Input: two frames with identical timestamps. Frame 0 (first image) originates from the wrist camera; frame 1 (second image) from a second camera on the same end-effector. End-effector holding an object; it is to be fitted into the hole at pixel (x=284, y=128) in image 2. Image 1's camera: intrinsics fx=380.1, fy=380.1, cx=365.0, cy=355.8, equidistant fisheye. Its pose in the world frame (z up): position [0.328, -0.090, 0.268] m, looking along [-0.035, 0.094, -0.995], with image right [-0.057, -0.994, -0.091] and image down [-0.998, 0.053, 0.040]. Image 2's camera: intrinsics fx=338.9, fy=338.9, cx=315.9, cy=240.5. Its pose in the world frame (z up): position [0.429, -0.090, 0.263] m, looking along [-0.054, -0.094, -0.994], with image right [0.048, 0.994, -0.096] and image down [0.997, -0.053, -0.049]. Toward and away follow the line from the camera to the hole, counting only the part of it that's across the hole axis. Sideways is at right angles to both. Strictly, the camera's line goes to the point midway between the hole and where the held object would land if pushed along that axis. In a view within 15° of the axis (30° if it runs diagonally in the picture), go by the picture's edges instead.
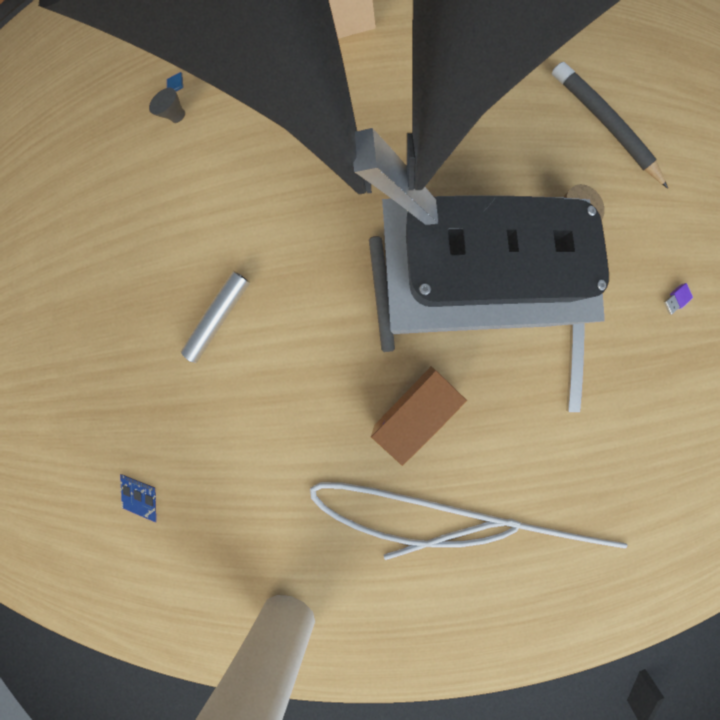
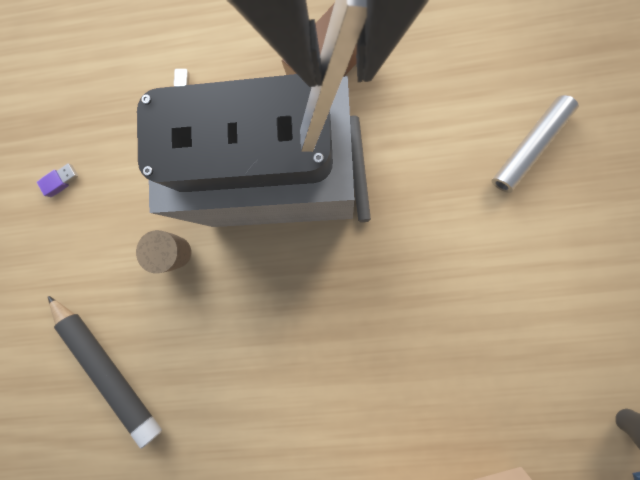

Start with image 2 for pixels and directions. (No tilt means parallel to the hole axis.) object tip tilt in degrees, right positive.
-18
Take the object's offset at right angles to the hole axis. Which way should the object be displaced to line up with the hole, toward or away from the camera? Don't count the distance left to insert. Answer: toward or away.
away
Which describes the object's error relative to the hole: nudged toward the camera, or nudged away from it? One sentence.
It's nudged toward the camera.
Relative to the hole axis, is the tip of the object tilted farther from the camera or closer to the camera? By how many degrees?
0°
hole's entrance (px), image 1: (456, 241)
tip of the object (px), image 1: (430, 211)
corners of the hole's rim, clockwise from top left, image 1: (447, 228), (463, 228), (465, 254), (450, 254)
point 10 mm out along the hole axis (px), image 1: (460, 235)
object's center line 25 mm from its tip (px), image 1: (415, 197)
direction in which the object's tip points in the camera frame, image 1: [0.36, -0.16, 0.92]
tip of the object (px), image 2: (306, 140)
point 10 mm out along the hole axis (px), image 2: (280, 119)
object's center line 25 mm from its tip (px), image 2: (317, 108)
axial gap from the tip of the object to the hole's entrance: 10.2 mm
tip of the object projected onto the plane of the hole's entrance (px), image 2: (309, 148)
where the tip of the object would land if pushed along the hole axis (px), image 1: (428, 219)
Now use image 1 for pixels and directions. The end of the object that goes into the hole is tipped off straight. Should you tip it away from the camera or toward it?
toward
